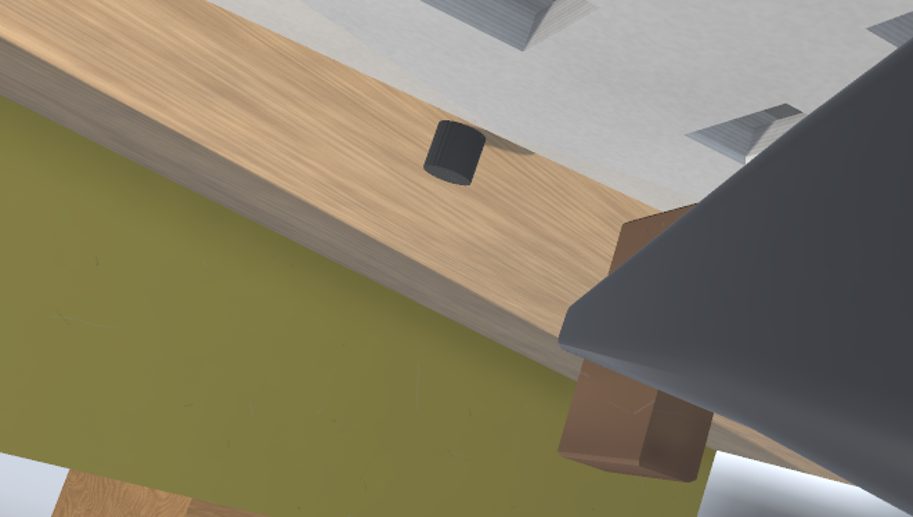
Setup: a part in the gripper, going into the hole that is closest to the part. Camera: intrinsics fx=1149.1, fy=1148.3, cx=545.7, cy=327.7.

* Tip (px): (690, 220)
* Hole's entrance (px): (763, 137)
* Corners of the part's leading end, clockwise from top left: (623, 220), (710, 196), (764, 221), (672, 241)
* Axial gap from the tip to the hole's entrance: 11 mm
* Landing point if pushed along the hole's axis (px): (726, 106)
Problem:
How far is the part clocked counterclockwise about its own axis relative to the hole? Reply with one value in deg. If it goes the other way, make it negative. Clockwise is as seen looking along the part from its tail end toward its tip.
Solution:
0.0
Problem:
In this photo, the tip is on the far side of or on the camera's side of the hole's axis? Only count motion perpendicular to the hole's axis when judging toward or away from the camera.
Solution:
Camera's side
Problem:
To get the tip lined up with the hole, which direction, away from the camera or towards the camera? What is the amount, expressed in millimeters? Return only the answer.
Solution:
Away, 5 mm
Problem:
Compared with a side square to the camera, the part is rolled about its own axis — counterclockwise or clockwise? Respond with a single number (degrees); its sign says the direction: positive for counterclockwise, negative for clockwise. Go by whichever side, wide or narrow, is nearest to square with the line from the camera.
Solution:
-28.6
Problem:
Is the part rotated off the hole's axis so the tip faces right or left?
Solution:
Left
